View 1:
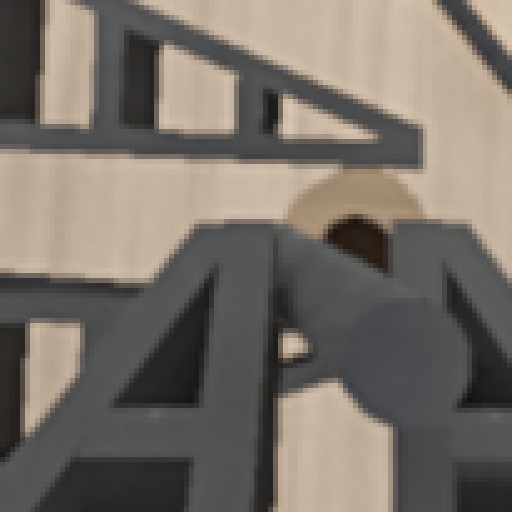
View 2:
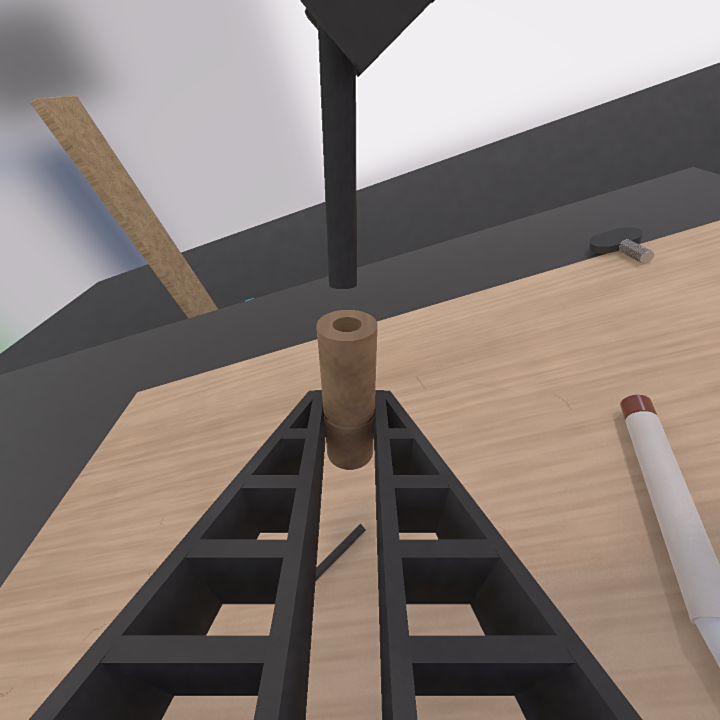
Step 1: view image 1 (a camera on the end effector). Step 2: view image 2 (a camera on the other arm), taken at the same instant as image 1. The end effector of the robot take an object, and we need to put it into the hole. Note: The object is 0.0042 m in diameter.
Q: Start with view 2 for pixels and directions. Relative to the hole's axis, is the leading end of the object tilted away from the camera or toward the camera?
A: toward

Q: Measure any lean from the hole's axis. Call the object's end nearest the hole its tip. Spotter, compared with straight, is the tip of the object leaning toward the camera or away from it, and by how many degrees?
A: Toward the camera, 8.2°

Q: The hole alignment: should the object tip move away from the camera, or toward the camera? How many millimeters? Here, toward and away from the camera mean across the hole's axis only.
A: 4.8 mm away

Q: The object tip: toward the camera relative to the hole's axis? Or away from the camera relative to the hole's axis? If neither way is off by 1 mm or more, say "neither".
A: toward
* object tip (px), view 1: (275,254)
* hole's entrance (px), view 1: (355,253)
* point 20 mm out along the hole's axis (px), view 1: (349,275)
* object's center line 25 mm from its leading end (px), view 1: (318,290)
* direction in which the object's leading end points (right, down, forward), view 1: [-0.10, 0.03, 0.99]
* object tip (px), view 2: (343,285)
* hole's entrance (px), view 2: (347,324)
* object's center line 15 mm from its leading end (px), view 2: (340,171)
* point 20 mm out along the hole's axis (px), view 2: (344,203)
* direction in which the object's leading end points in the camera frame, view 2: [0.00, 0.88, 0.47]
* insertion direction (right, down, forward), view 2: [0.00, 0.81, 0.59]
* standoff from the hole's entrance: 9.6 mm
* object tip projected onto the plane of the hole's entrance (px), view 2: (344,339)
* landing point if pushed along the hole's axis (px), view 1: (283,245)

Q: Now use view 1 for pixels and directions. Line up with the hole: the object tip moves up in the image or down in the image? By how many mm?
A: 0.5 mm down
